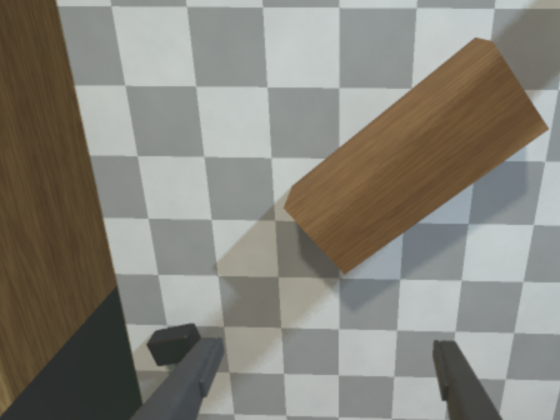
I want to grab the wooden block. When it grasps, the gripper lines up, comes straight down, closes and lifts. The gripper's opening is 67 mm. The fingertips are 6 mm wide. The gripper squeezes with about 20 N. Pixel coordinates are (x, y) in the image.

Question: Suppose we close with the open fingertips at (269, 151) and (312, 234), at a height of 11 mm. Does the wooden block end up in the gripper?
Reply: No.
